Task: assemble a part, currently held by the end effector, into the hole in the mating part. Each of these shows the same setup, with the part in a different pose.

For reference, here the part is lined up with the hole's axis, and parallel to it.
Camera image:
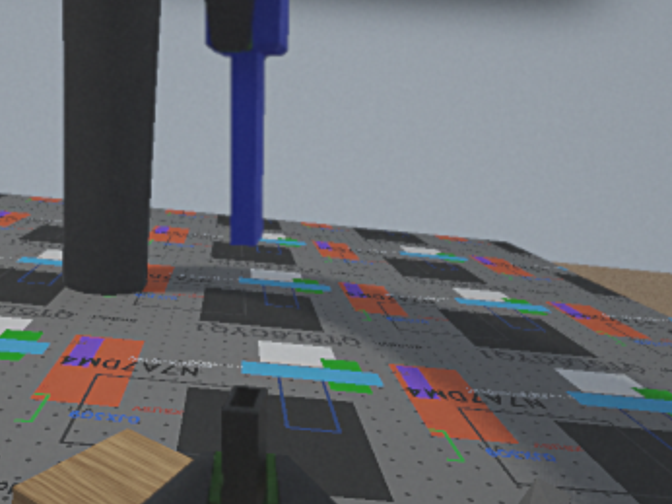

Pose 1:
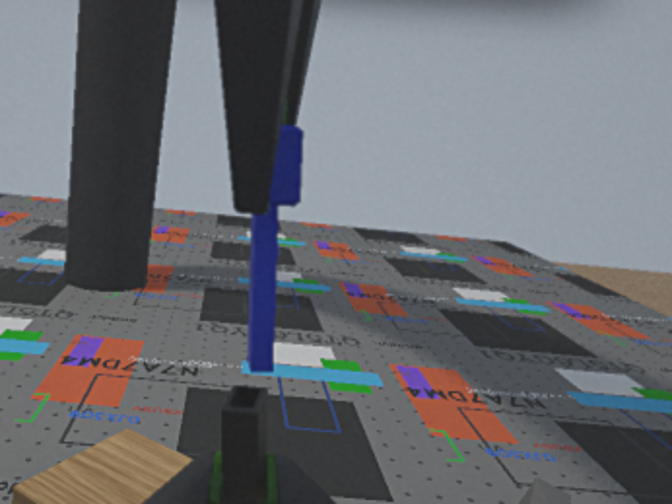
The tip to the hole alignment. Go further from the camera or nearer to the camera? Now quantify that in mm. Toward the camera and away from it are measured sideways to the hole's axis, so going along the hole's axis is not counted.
nearer, 6.4 mm
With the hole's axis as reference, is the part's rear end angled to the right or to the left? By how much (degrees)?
right, 1 deg
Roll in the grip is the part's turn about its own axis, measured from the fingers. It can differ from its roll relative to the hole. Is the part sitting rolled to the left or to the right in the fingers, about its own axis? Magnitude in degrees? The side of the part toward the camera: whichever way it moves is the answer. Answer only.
right, 15 deg
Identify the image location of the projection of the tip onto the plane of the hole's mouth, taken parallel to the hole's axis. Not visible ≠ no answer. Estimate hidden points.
(259, 384)
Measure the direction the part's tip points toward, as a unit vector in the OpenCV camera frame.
[-0.02, 0.99, 0.13]

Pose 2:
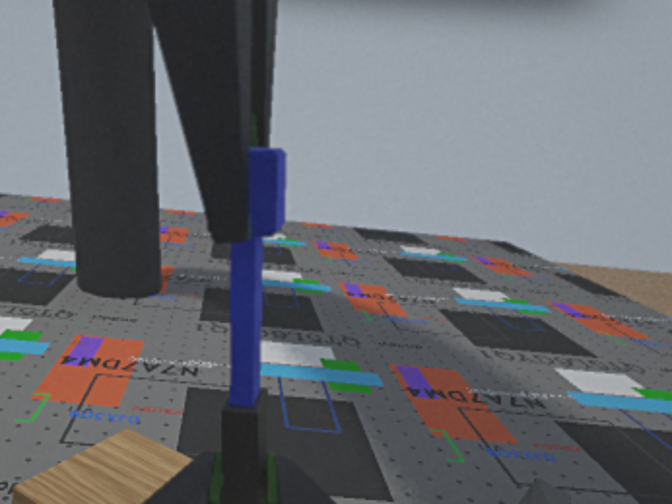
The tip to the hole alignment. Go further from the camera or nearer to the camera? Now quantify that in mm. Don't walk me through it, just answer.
0.0 mm
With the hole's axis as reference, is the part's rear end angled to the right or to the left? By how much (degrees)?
0 deg
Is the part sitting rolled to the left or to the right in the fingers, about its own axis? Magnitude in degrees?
0 deg
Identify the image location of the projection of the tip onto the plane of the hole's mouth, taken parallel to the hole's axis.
(245, 397)
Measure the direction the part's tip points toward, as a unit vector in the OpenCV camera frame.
[-0.01, 0.97, 0.23]

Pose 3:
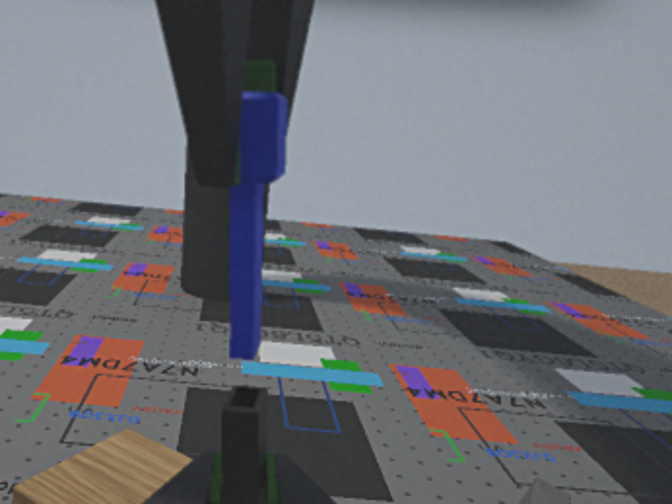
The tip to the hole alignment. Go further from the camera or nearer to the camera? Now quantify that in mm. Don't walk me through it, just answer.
0.0 mm
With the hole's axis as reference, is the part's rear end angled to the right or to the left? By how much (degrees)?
0 deg
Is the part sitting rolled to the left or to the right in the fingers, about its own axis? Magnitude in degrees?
right, 14 deg
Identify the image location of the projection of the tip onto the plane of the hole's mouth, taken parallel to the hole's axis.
(245, 397)
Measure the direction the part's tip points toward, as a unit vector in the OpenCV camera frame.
[0.00, 0.97, 0.23]

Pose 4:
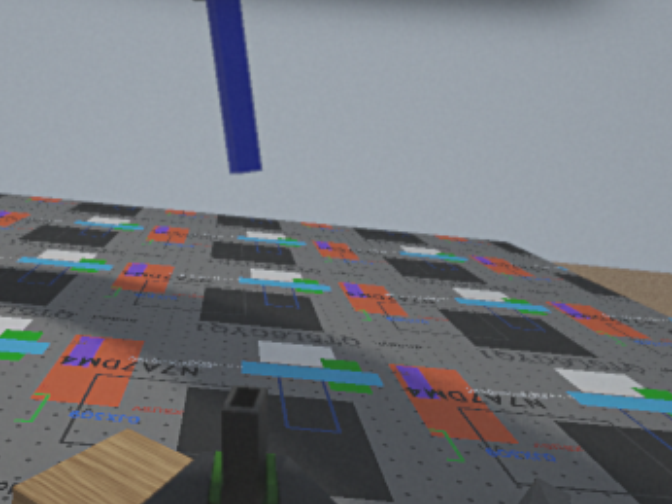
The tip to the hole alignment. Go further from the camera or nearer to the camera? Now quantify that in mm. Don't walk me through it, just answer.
nearer, 3.9 mm
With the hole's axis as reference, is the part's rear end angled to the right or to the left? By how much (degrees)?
left, 8 deg
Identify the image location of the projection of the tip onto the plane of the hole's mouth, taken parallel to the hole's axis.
(243, 389)
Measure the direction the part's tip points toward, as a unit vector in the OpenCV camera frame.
[0.14, 0.97, 0.19]

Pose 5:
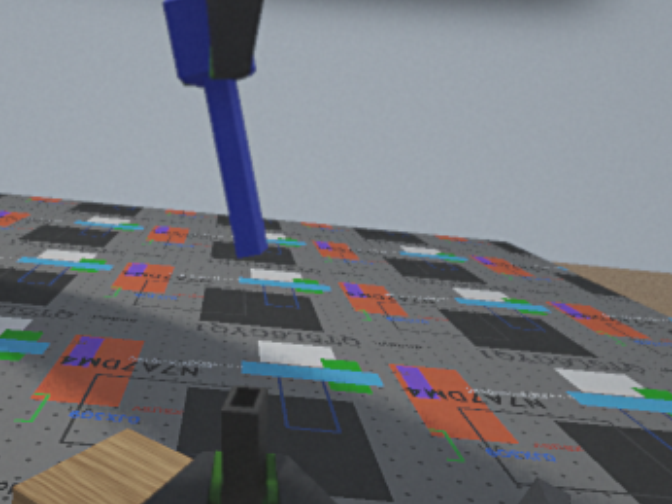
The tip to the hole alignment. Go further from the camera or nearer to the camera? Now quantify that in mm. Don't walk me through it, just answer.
nearer, 4.4 mm
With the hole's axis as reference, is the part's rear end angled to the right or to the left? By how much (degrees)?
left, 12 deg
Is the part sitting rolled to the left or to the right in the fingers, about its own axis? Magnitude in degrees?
left, 30 deg
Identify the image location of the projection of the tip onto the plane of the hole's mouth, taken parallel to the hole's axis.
(251, 387)
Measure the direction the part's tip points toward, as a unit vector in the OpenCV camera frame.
[0.20, 0.97, 0.15]
